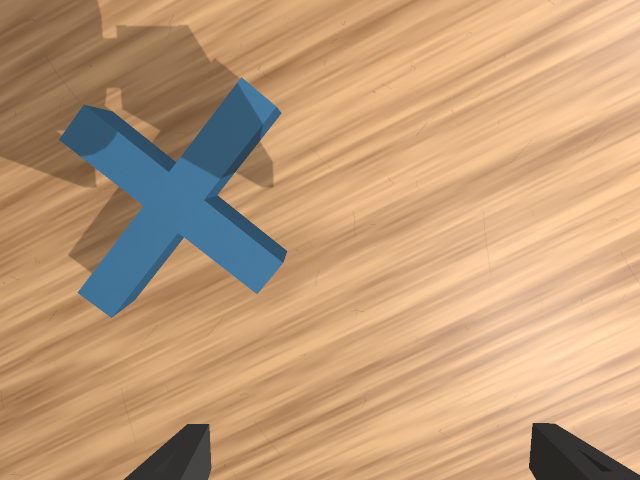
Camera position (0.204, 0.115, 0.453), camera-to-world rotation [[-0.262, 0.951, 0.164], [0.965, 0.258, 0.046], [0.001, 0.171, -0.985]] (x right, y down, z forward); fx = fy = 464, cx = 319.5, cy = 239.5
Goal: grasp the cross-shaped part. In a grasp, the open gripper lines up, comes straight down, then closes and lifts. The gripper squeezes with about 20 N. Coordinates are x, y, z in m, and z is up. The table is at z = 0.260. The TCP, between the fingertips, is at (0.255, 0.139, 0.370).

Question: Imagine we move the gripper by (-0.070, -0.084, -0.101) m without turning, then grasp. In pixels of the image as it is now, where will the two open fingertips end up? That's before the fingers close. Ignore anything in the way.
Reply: (95, 69) and (262, 69)

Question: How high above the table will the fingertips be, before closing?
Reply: 0.009 m

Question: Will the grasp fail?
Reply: Yes
